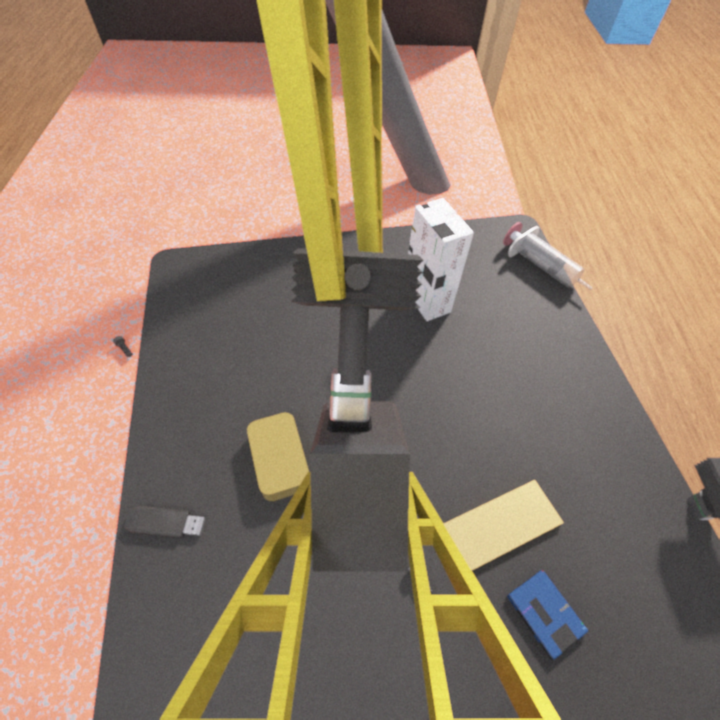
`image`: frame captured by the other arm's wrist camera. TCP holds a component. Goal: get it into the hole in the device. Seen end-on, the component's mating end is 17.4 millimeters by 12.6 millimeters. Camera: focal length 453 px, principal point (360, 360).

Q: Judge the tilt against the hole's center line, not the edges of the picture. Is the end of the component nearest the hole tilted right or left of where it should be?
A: left
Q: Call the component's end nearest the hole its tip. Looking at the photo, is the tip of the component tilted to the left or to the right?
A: To the left.
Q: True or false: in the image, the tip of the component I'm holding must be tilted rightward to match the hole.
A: True
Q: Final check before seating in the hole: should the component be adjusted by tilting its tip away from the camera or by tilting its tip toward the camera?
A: It should be adjusted by tilting its tip 5.5° away from the camera.
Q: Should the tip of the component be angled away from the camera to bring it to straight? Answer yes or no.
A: yes
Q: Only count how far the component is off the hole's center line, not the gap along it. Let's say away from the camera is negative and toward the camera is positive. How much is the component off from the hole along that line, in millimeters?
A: +2.6 mm
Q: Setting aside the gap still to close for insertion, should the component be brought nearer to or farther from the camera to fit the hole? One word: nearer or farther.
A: farther
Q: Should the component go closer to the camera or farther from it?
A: Farther
